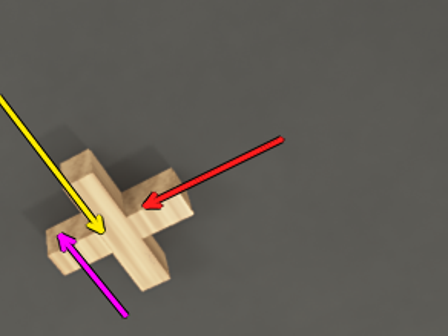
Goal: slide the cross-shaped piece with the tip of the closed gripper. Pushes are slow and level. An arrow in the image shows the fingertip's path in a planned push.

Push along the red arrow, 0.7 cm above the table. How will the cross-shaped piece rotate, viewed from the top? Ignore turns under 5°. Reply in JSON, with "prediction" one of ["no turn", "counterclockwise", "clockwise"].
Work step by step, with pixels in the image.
The push goes from [281, 139] to [146, 205].
In the image, it goes mostly left.
The center of mass is at [116, 222].
The push's line passes through the center of mass.
Pushing left, through the center of mass, slides it with almost no turn.
Answer: {"prediction": "no turn"}
